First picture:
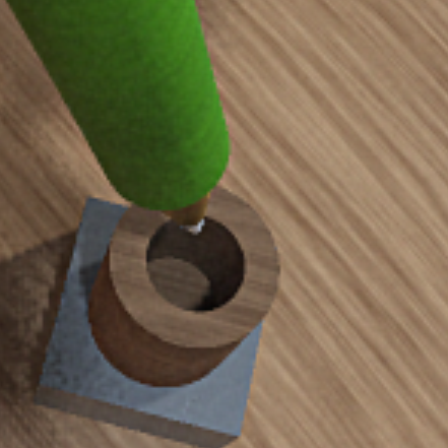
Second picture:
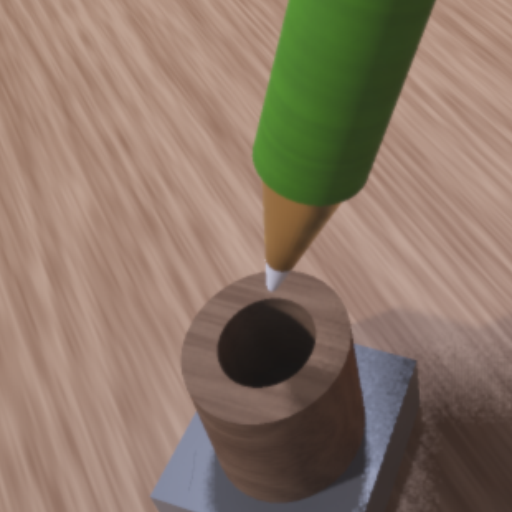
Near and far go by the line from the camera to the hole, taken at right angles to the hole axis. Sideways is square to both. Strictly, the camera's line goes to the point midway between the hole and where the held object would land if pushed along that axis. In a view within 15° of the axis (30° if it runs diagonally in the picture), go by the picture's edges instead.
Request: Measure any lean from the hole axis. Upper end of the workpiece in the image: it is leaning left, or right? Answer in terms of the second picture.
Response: right
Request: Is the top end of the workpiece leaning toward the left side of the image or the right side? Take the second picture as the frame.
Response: Right side
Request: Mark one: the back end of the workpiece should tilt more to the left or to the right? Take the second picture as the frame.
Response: left
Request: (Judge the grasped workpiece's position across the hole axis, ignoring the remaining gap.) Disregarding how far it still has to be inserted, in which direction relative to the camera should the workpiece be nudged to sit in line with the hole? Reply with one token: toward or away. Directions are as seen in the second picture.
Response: away
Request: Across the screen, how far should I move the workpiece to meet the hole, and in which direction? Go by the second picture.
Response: 3 mm to the left
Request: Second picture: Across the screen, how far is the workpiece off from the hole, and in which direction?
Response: 3 mm to the right
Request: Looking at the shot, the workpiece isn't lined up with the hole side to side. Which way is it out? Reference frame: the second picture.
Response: Right
